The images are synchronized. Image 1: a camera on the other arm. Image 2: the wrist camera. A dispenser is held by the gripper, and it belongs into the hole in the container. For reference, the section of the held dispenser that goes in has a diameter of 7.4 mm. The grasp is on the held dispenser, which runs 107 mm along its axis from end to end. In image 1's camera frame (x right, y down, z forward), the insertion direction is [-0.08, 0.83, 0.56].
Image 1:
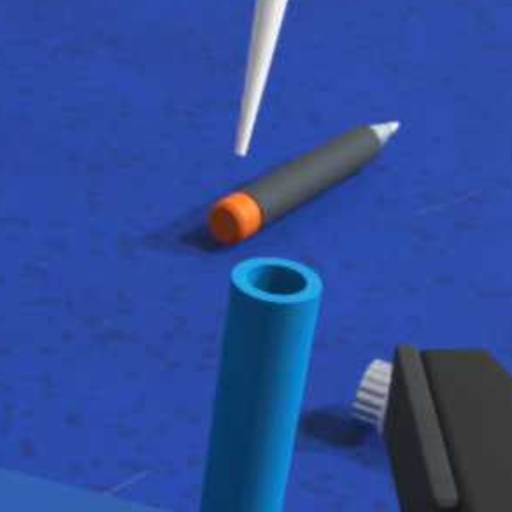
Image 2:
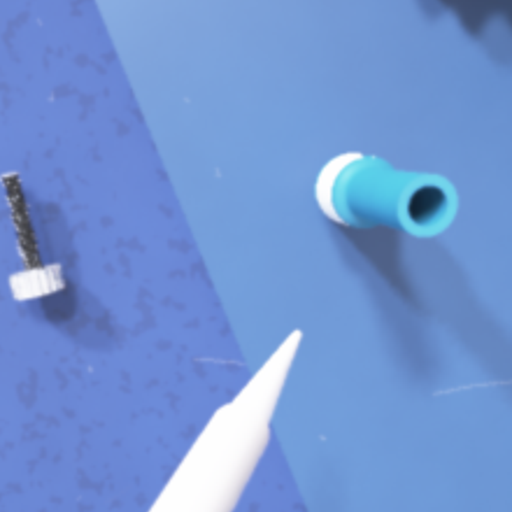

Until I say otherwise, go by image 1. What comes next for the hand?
Tilt the dispenser's rear end 3.7° to the left and 20.5° toward the viewer, pivoting on its tip. Move the dispenser 7 mm to the right and 34 mm toward the viewer. Then push it straight in.
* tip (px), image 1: (239, 154)
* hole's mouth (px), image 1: (276, 279)
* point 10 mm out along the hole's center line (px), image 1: (288, 208)
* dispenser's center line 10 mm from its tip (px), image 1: (253, 85)
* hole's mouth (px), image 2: (427, 205)
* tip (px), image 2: (297, 335)
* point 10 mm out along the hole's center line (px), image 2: (443, 209)
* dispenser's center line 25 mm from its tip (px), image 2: (271, 379)
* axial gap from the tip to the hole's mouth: 2 mm
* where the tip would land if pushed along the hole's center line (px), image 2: (296, 333)
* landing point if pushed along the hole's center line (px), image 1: (238, 163)
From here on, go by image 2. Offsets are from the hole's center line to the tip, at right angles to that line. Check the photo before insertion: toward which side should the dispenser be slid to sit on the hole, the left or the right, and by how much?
The right, 24 mm
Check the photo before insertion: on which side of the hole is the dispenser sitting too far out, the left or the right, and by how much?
The left, 24 mm
